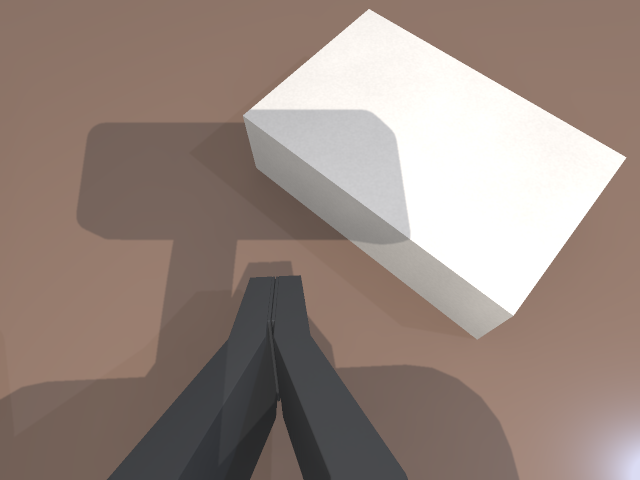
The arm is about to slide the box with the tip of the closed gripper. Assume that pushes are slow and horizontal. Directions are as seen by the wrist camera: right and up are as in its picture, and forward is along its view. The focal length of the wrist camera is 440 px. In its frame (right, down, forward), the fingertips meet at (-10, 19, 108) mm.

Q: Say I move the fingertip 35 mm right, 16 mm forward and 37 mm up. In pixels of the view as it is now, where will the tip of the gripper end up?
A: (407, 175)

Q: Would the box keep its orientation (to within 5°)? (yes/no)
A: yes
